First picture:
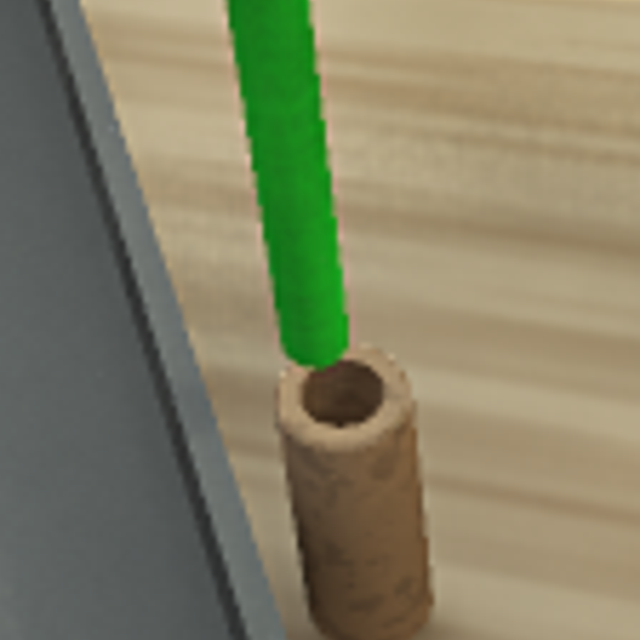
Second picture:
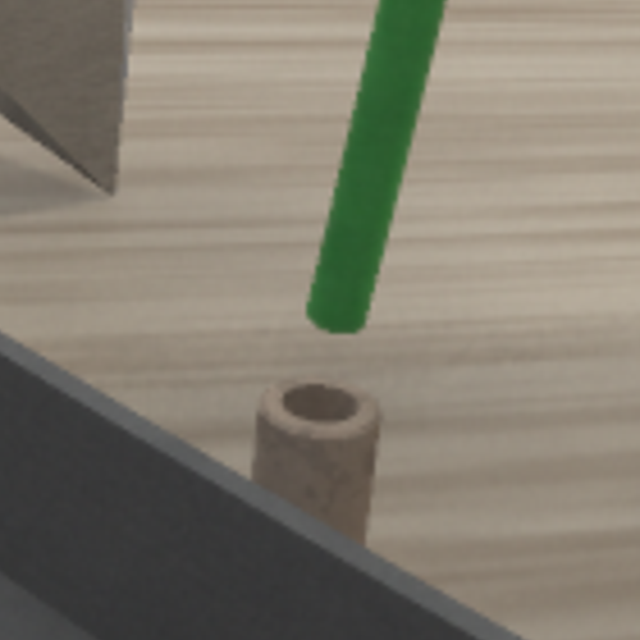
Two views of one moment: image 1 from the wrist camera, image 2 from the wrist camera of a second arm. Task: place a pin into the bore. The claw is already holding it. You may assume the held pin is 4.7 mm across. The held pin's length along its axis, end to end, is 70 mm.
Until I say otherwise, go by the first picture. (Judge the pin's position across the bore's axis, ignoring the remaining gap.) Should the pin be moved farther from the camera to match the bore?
Yes

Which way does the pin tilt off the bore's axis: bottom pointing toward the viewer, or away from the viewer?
Away

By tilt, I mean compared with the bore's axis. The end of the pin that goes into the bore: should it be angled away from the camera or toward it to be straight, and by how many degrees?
Toward the camera, 10°

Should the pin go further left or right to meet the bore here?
right

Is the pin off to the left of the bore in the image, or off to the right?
It's off to the left.
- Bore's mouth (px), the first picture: (342, 393)
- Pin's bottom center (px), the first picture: (315, 338)
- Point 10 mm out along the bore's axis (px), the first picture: (329, 303)
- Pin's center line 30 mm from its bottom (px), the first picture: (279, 86)
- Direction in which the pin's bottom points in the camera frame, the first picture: [0.22, 0.53, 0.82]
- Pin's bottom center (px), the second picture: (335, 316)
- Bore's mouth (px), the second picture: (320, 403)
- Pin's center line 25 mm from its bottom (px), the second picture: (405, 31)
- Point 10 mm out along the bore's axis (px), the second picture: (332, 290)
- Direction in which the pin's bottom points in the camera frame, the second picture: [-0.16, 0.87, 0.46]
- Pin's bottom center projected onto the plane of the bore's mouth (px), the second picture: (324, 420)
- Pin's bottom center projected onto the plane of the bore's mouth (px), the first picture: (326, 420)
